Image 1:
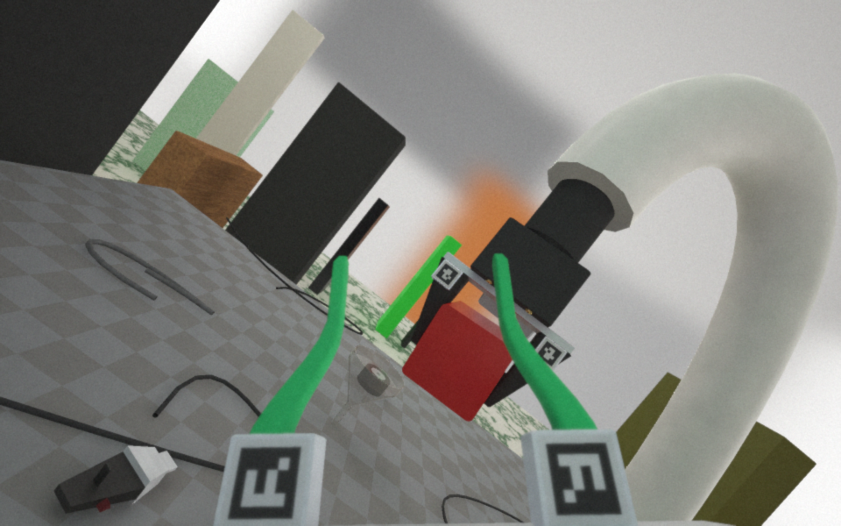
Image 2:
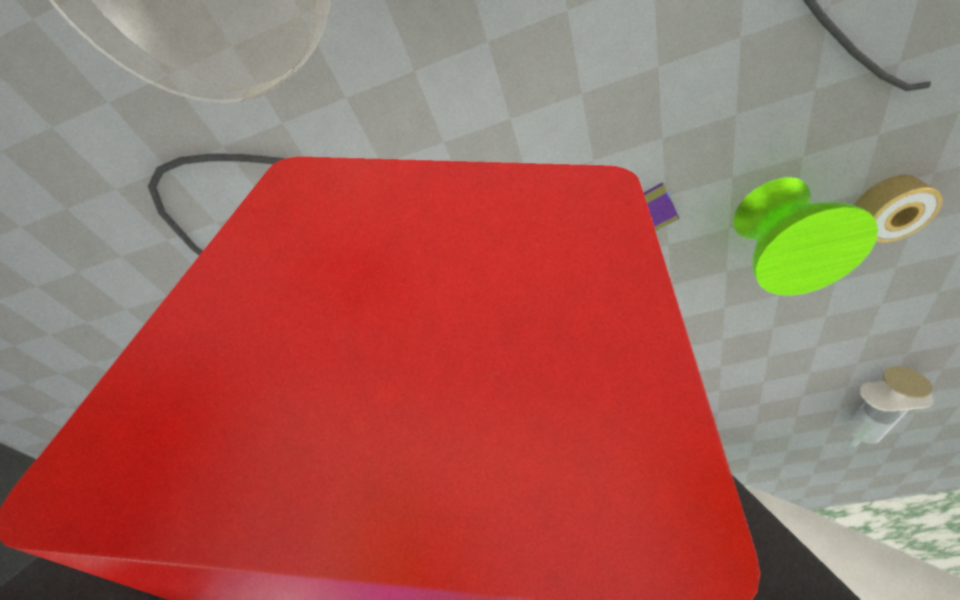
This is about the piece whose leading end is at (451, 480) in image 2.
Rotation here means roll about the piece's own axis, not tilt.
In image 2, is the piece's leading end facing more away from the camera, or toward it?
away

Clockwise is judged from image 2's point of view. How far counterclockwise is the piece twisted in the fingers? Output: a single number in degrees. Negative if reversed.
-5
